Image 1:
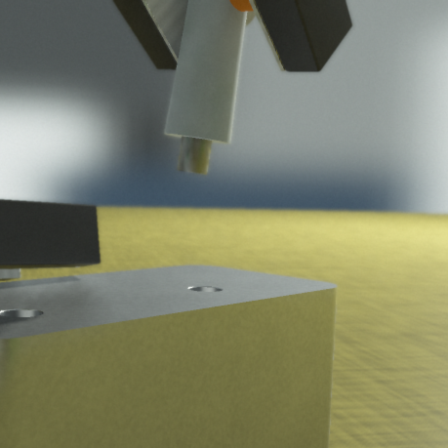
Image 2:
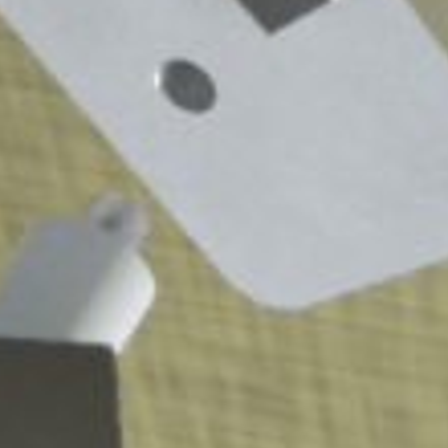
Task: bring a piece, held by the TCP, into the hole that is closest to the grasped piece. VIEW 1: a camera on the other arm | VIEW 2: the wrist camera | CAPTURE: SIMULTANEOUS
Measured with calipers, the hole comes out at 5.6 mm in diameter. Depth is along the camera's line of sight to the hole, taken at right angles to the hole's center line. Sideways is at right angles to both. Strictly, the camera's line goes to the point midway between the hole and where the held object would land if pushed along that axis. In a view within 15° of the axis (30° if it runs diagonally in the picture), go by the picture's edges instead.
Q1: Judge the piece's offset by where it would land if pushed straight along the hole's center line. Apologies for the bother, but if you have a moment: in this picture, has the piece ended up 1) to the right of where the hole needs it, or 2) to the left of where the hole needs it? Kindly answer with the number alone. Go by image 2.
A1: 1
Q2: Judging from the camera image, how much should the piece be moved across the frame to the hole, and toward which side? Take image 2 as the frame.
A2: 1.4 mm toward the left
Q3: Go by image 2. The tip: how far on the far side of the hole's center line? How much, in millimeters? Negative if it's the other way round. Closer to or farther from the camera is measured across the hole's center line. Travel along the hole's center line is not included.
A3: -3.6
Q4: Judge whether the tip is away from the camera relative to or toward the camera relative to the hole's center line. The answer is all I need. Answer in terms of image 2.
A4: toward
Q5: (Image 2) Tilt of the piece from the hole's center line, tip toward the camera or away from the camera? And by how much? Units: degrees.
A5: toward, 7°
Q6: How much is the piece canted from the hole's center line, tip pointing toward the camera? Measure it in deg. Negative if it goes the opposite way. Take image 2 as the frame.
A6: 7
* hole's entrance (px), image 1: (205, 288)
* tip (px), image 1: (191, 172)
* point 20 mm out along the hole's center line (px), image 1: (209, 167)
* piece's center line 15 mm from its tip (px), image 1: (205, 82)
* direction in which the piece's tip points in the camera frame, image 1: [-0.15, 0.98, 0.10]
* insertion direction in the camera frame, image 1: [-0.03, 1.00, 0.10]
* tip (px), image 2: (120, 212)
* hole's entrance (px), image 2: (186, 86)
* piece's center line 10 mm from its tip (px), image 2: (64, 305)
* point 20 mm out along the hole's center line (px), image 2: (85, 233)
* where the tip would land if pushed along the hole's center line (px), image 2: (215, 71)
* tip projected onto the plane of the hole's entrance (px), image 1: (188, 286)
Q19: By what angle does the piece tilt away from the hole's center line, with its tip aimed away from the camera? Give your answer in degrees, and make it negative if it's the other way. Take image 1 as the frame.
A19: 0
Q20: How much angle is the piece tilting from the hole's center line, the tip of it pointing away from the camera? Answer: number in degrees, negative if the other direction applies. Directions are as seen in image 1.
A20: 0
